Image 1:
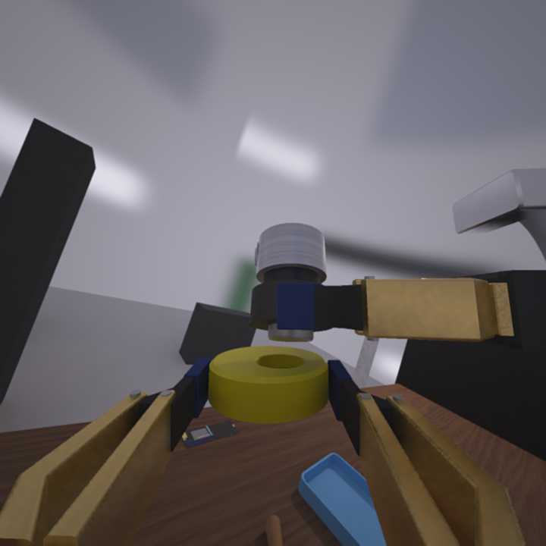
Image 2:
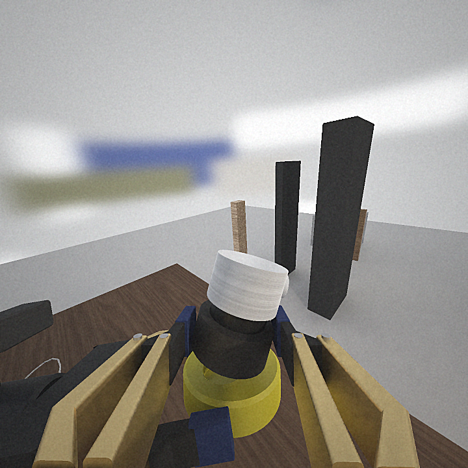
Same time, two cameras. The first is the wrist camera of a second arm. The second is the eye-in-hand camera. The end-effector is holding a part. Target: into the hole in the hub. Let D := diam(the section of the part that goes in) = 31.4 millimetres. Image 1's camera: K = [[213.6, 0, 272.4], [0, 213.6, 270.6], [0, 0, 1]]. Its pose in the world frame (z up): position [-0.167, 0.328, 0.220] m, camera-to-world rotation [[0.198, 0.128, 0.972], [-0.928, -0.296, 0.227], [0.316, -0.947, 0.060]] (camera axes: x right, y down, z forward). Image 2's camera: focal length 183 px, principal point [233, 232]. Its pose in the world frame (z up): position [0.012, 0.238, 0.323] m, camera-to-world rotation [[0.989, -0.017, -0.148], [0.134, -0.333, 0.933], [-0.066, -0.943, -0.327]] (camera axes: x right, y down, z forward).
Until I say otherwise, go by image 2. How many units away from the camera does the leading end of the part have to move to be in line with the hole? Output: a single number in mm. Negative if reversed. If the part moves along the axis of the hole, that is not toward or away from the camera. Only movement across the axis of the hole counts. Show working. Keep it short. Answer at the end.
Image 2: tip at [226, 357], hole at [223, 367]
Image 1: tip at [290, 339], hole at [280, 360]
Let g be the gap along the axis, d the offset away from image 2's camera, and s the offset to the right in image 2
s ≈ 2.2 mm
In image 2 it looks 5.9 mm out along the axis: 0.8 g + 0.6 d = 5.9
In image 1 it looks 7.1 mm across the axis (right is positive): -1.0 d - 0.05 s = 7.1
Solving: g = 12.8 mm, d = -7.2 mm
=> 7.2
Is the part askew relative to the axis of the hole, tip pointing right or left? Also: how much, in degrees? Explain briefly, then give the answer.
Tip at [226, 357]
50 mm back along its center line: [243, 294]
If it were straight, that would be at [224, 292]
The difference has a component of 18.2 px right
At about 1.31 px/mm, that's 18.2 / 1.31 = 13.9 mm
Its tail end leans asin(13.9 / 50) = 16° that way, so its tip points left
=> 16° left
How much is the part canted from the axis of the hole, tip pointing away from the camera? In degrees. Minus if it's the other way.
2
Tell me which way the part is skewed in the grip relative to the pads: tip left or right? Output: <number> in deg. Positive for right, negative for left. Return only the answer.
-16
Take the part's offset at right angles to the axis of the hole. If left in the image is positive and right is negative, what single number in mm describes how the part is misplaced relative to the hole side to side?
-2.2 mm
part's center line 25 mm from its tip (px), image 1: [290, 304]
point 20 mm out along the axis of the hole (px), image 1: [280, 329]
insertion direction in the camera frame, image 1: [-0.01, 0.99, -0.13]
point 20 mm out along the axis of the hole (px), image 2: [222, 342]
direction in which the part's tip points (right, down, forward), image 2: [-0.26, 0.97, 0.03]
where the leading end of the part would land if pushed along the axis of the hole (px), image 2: [226, 373]
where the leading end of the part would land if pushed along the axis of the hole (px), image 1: [290, 359]
